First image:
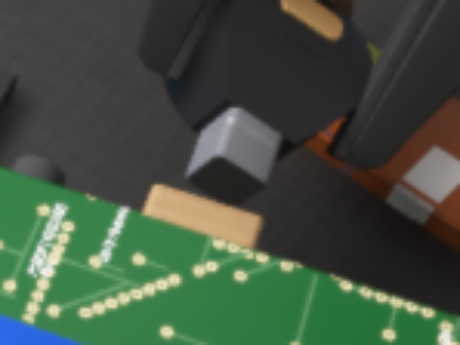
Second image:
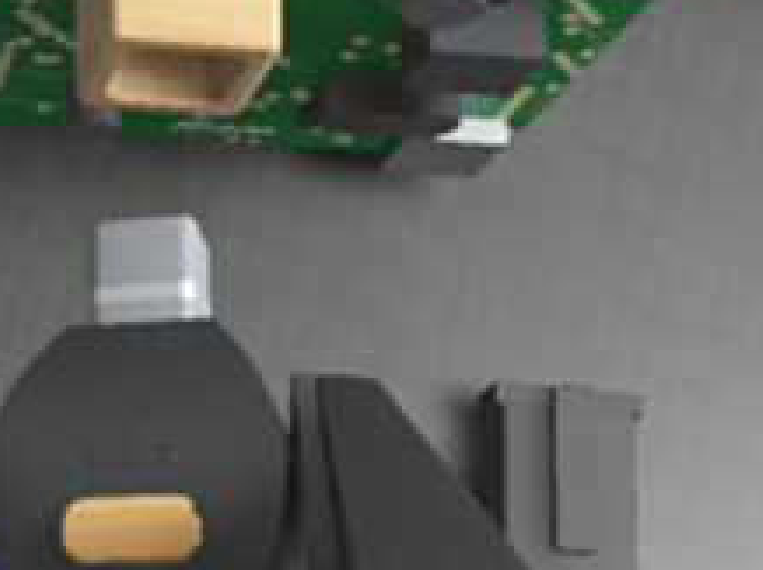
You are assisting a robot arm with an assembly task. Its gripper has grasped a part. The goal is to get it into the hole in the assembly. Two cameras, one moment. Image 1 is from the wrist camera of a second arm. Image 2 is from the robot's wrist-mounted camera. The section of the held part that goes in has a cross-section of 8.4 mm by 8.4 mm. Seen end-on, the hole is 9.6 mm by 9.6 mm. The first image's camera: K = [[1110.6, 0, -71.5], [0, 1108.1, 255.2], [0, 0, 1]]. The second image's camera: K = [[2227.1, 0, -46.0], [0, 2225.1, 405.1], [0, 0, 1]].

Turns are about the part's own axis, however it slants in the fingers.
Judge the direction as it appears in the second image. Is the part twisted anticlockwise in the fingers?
yes

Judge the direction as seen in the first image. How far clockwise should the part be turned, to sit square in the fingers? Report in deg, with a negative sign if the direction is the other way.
-11

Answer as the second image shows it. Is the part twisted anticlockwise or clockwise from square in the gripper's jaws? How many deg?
11° anticlockwise
